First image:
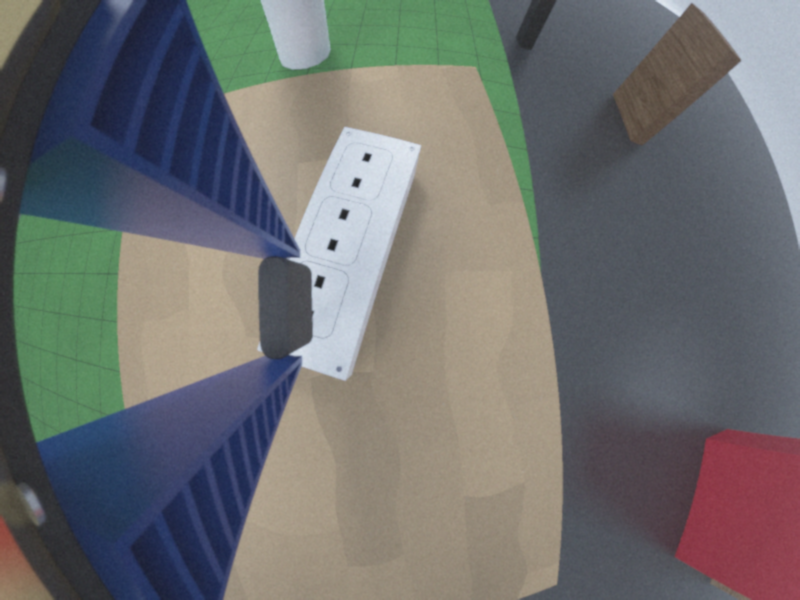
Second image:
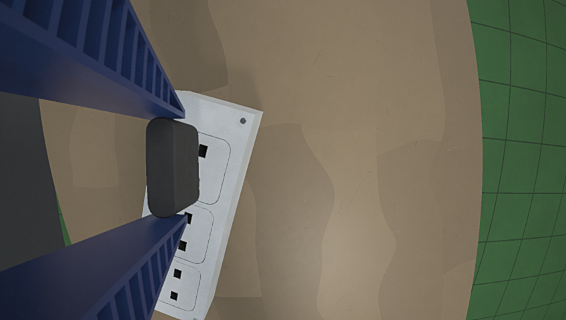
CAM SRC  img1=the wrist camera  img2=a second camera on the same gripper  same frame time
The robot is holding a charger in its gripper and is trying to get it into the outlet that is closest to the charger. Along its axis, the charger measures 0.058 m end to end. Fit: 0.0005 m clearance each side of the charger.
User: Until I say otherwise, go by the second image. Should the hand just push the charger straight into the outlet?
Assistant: Not yet. Swing the charger's tail end 3 degrees to the left and 10 degrees toward the bottom of the picture, pivoting on its tip. Roll it 17 degrees clockwise, as seen from its tail end. Move the charger 1.0 mm to the left and 4.0 mm toward the bottom of the picture. Then push it straight in.
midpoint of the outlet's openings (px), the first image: (314, 298)
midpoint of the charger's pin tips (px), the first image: (309, 303)
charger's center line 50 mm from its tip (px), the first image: (279, 307)
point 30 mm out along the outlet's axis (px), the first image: (302, 289)
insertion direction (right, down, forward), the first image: [-0.06, 0.15, 0.99]
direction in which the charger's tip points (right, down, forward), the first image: [-0.01, -0.02, 1.00]
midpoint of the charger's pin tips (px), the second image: (196, 163)
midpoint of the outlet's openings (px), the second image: (198, 167)
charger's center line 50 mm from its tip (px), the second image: (166, 167)
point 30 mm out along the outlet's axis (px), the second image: (181, 179)
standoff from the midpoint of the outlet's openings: 6.6 mm
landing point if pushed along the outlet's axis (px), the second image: (199, 161)
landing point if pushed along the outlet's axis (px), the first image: (312, 305)
